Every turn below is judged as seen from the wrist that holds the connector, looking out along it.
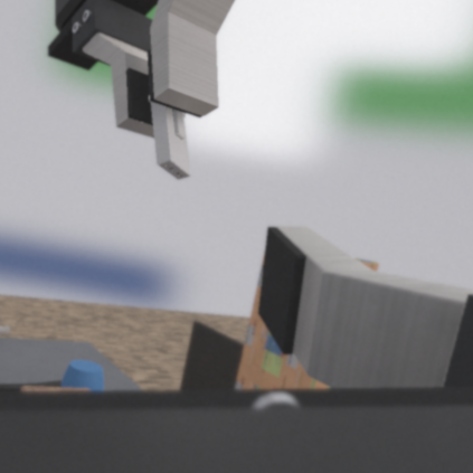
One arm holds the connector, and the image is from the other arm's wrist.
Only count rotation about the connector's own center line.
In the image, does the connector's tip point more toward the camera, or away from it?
toward

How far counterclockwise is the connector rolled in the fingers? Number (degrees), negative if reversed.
23

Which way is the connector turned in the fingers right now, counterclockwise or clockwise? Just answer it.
counterclockwise
